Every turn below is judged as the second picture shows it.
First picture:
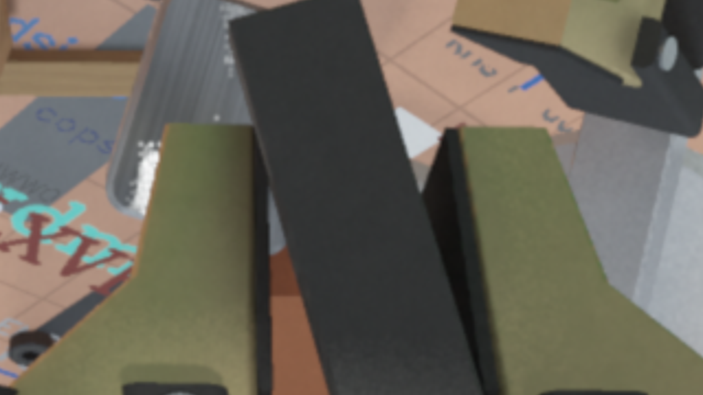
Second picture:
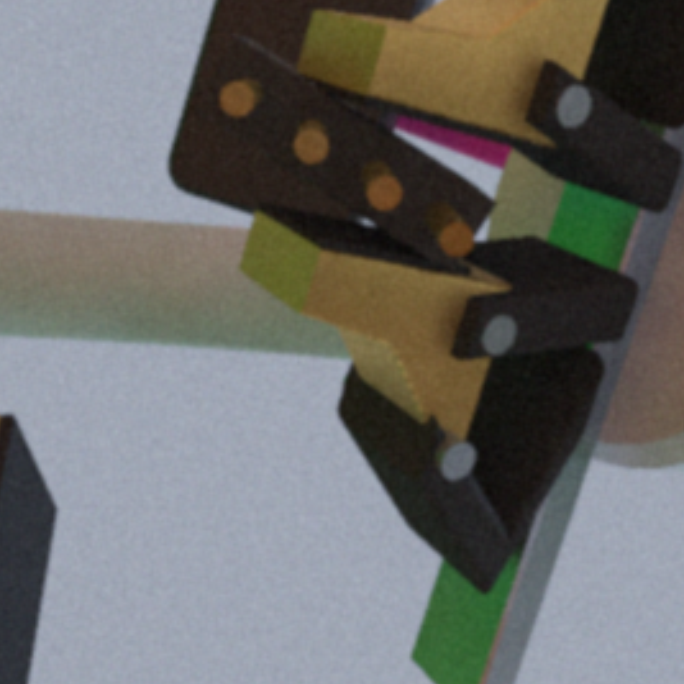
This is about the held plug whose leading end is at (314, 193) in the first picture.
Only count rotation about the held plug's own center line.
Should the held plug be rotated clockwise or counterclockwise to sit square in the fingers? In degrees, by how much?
16 deg counterclockwise
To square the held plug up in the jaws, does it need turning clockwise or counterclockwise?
Counterclockwise
